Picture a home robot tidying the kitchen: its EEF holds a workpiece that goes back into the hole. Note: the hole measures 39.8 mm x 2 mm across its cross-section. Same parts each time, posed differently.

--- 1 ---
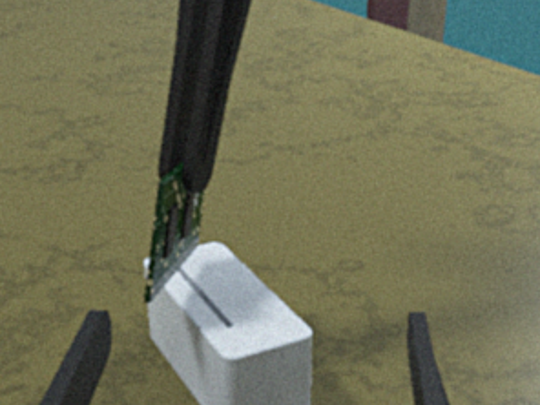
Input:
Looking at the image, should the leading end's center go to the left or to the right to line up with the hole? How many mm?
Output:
6.8 mm right
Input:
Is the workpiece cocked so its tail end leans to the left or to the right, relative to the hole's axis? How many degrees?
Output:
11 degrees right
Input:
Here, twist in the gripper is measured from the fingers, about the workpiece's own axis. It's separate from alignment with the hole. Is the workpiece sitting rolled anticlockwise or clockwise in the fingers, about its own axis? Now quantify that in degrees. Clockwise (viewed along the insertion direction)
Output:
13 degrees anticlockwise
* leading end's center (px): (172, 273)
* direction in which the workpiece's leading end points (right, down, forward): [-0.20, 0.89, 0.41]

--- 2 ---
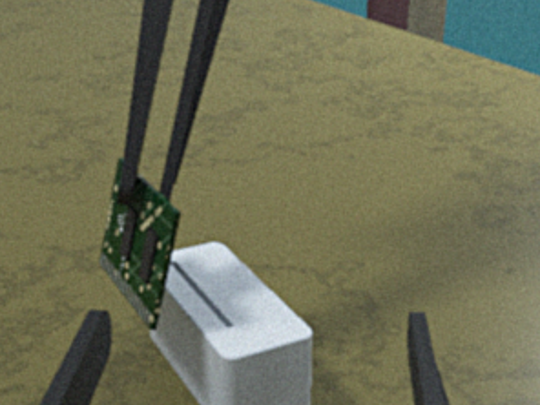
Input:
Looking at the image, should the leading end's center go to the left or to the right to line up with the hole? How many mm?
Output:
19.3 mm right
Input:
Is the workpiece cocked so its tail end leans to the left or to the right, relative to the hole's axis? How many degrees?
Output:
15 degrees right
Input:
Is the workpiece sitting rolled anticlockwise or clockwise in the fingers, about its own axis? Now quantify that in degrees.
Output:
26 degrees anticlockwise
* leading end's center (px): (125, 295)
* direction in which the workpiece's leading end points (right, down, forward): [-0.26, 0.90, 0.35]

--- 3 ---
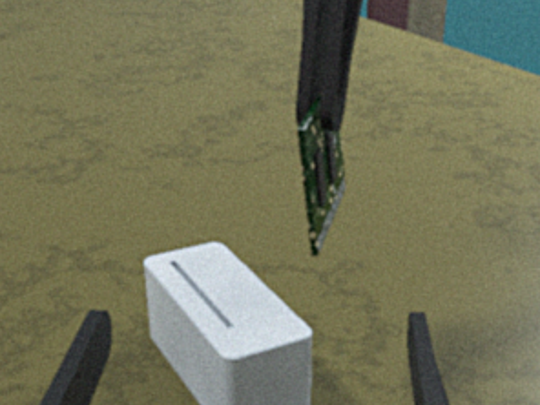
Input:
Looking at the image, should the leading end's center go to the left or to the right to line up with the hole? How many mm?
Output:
34.0 mm left
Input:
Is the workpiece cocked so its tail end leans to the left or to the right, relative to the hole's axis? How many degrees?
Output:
7 degrees left
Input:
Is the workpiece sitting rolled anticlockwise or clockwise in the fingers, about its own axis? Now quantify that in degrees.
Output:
7 degrees anticlockwise
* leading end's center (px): (330, 220)
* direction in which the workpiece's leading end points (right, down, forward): [0.09, 0.86, 0.50]

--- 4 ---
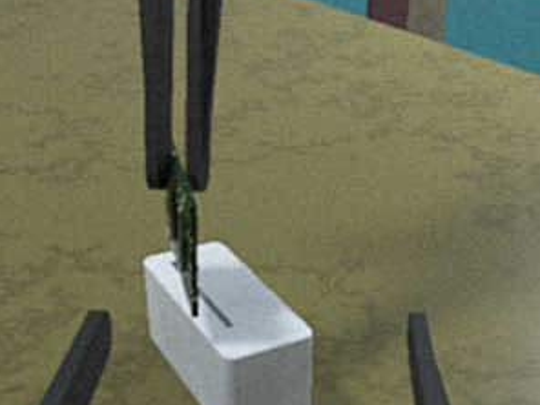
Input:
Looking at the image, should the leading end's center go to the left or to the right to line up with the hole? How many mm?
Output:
4.4 mm right
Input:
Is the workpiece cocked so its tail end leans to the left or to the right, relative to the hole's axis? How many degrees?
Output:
2 degrees right
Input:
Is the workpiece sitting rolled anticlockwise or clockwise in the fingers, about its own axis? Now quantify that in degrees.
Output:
26 degrees anticlockwise
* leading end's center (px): (181, 272)
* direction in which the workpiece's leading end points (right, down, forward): [-0.08, 0.81, 0.58]

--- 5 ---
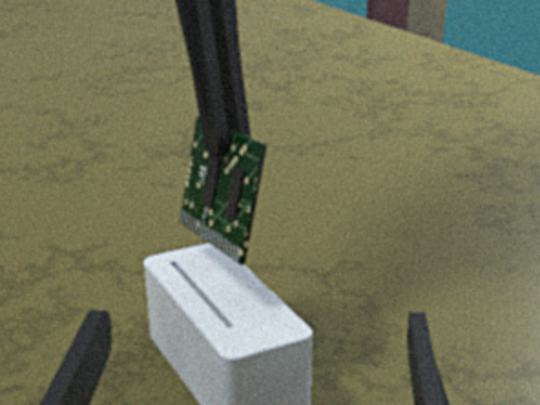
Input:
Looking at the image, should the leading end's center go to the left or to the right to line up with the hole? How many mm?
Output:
3.4 mm left
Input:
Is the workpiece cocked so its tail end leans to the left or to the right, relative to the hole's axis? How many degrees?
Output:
12 degrees right
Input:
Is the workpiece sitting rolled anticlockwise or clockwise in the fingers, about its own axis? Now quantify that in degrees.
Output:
1 degree anticlockwise
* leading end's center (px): (209, 242)
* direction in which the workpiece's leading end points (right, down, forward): [-0.21, 0.94, 0.27]
